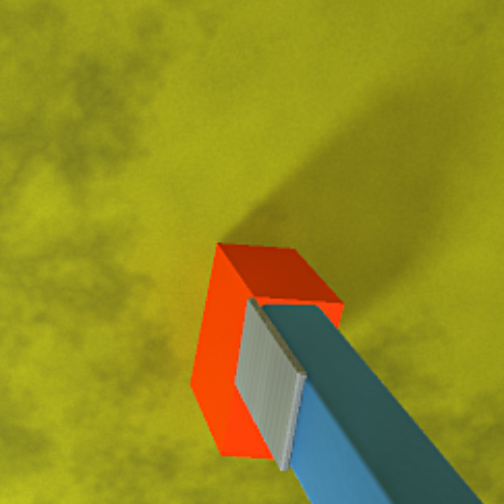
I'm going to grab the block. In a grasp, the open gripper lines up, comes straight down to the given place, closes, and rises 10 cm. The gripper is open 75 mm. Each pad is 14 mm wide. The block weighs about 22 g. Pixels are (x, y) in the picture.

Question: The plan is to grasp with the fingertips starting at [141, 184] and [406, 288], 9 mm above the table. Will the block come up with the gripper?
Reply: No.
